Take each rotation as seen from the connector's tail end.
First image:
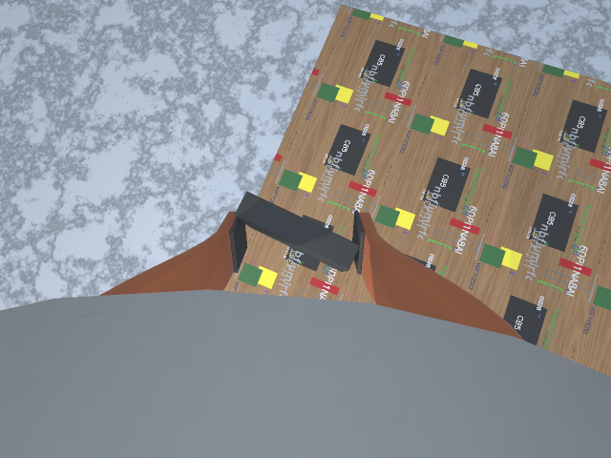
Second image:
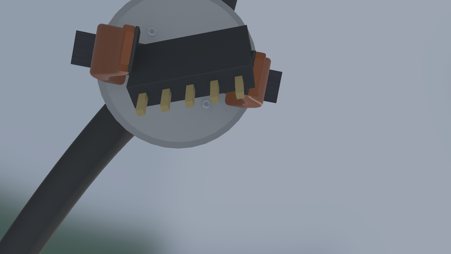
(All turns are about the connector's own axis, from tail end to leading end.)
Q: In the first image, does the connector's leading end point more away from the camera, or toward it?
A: Away
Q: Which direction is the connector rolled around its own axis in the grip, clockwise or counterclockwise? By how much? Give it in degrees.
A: 25 degrees clockwise
